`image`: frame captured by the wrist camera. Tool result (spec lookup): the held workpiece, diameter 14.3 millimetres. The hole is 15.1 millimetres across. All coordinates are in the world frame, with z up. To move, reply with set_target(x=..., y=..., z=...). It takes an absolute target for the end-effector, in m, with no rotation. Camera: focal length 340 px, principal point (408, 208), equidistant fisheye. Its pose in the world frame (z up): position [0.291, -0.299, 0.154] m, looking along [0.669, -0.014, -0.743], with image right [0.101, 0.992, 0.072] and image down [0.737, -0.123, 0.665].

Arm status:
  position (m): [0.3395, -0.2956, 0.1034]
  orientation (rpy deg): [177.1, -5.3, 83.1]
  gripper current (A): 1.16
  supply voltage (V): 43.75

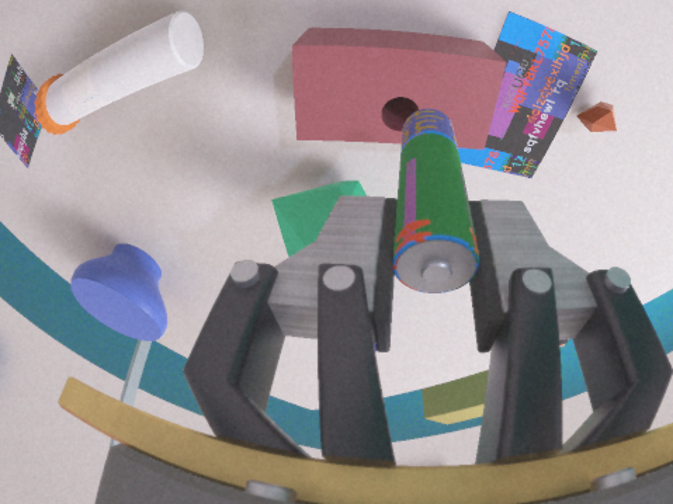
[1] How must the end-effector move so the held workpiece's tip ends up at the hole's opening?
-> set_target(x=0.3516, y=-0.3028, z=0.0654)

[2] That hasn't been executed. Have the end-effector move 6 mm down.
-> set_target(x=0.3395, y=-0.2956, z=0.0974)
